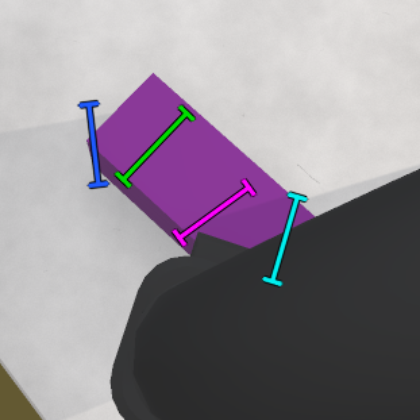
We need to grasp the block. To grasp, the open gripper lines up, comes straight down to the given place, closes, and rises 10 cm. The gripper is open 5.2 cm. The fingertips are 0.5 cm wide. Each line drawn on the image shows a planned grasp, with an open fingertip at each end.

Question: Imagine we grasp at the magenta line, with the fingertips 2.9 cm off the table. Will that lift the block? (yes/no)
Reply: no
